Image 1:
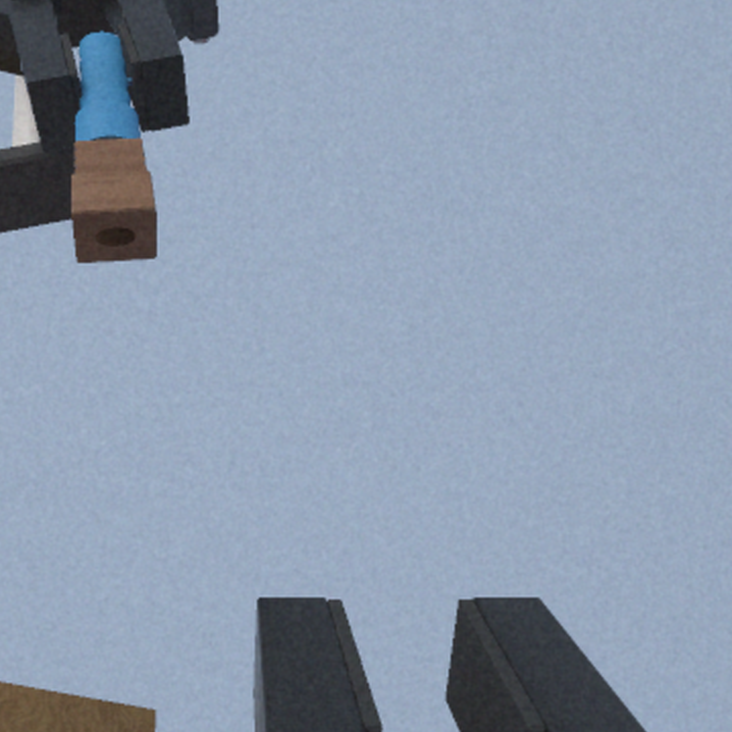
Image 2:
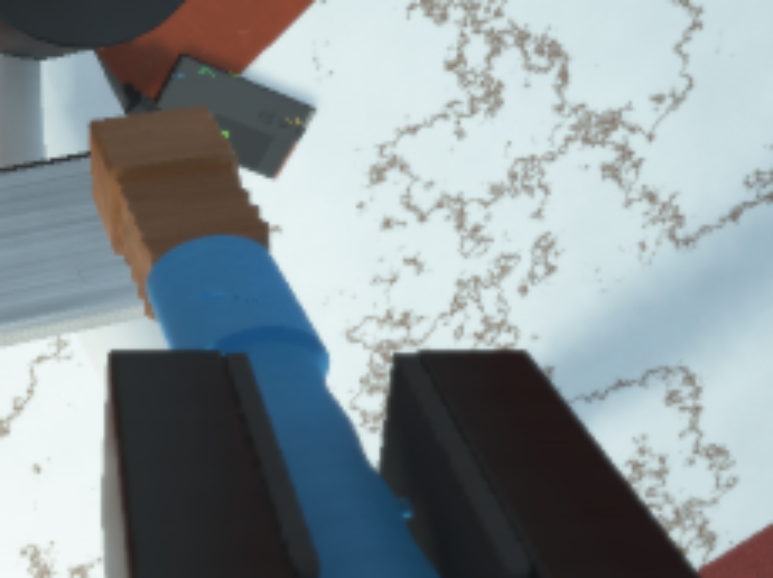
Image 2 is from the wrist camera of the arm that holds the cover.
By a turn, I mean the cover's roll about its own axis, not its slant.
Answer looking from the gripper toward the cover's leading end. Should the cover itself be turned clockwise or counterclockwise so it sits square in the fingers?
clockwise

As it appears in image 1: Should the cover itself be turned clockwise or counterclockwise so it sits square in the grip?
counterclockwise

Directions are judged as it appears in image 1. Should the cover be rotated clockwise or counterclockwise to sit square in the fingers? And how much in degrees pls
5.7° counterclockwise

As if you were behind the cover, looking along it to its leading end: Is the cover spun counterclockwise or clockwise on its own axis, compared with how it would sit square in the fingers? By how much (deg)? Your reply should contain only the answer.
5.7° counterclockwise
